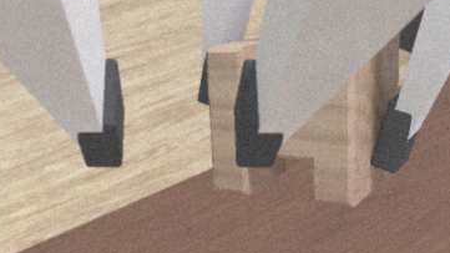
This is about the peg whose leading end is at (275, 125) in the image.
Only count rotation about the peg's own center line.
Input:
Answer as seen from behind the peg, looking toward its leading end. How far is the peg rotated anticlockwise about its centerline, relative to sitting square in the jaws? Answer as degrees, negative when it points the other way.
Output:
-17
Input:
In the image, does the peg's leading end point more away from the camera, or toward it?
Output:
toward
